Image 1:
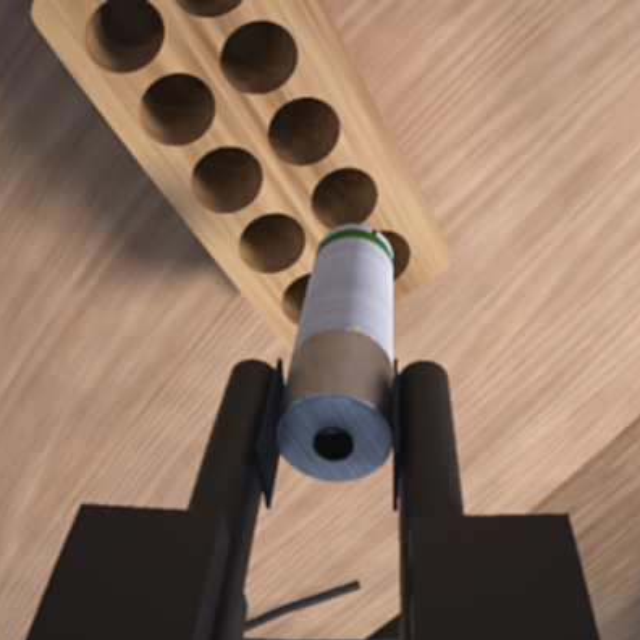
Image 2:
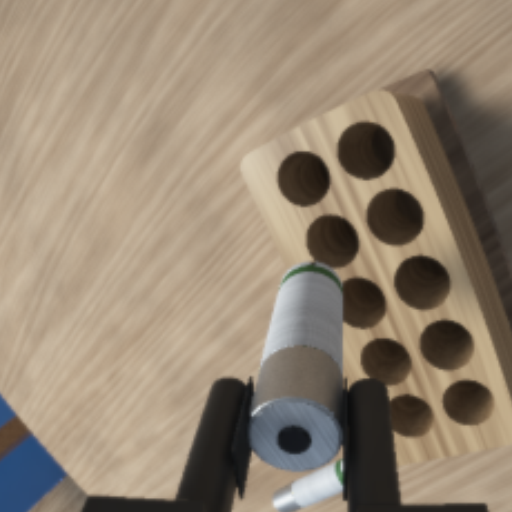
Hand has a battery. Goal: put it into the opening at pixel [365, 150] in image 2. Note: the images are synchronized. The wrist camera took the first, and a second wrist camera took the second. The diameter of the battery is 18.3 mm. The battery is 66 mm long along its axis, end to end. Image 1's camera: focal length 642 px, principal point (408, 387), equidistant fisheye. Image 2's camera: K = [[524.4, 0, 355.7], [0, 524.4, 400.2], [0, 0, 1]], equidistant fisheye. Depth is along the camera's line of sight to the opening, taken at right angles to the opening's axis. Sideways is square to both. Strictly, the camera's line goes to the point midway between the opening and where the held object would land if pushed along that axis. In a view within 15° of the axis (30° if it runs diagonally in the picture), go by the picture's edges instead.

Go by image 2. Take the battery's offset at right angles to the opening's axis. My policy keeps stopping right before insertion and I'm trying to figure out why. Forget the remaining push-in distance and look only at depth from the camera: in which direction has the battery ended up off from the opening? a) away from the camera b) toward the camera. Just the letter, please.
a

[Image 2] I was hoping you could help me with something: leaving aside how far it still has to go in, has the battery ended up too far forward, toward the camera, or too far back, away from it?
back

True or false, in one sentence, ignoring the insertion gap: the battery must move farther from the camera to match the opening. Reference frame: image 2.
False, it must not move farther from the camera.

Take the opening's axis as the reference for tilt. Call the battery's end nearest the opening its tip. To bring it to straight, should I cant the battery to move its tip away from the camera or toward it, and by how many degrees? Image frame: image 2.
Tip toward the camera, 13°

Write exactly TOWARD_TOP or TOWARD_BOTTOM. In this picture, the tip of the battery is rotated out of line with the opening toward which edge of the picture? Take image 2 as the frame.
TOWARD_TOP

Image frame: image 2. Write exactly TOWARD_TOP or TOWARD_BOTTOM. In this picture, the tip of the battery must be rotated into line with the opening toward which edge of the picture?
TOWARD_BOTTOM

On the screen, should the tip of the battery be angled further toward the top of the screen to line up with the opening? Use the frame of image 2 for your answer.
No

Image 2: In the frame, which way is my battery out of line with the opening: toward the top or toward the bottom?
bottom

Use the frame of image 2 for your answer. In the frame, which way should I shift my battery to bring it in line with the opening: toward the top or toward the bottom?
top
